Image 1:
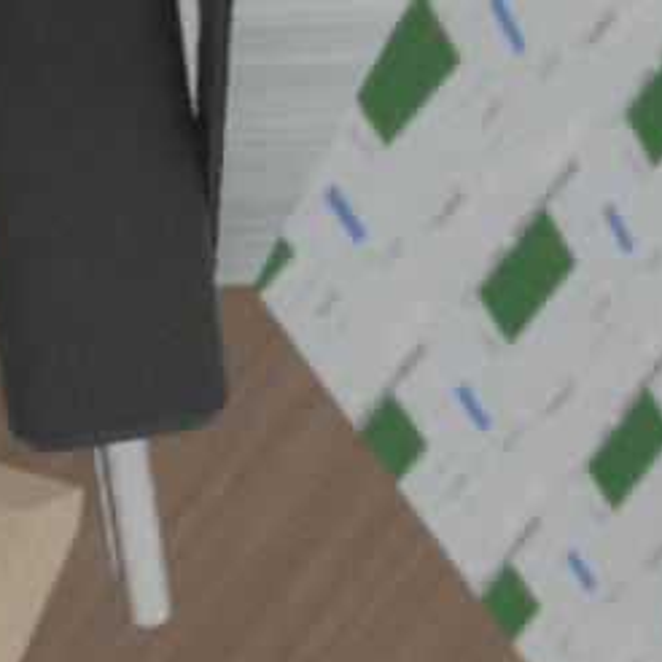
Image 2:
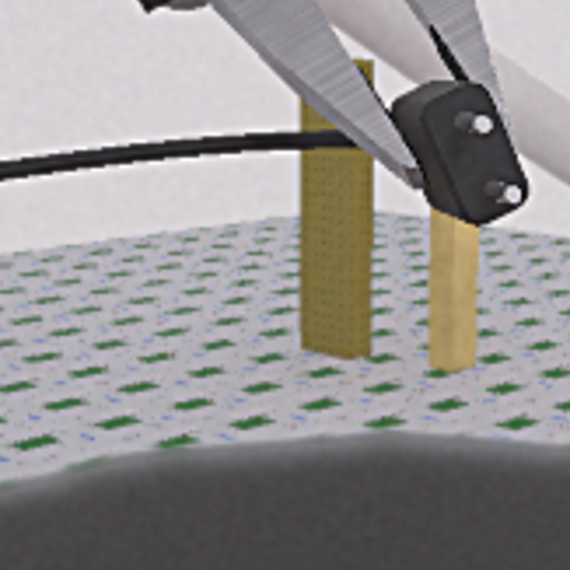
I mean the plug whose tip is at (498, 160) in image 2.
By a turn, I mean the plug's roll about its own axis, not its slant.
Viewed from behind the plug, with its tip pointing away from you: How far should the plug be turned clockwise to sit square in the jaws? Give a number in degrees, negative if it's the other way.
4.6
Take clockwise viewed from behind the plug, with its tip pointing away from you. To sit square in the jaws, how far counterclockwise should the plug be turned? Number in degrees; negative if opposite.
-4.6
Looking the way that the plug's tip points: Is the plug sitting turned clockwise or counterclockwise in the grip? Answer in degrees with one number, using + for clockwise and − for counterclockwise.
-4.6
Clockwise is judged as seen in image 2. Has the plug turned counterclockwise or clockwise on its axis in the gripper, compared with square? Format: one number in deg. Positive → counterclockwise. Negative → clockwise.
-4.6
